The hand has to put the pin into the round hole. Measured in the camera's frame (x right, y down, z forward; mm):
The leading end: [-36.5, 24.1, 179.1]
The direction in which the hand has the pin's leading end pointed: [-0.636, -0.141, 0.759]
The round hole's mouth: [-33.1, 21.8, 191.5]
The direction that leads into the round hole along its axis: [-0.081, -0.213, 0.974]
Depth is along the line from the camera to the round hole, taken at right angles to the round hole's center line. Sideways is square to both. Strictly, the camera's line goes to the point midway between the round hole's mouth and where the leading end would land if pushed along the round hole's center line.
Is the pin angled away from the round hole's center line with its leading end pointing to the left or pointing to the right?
left
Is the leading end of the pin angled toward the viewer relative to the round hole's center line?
no
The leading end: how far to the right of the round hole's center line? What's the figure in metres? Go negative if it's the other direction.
-0.0043
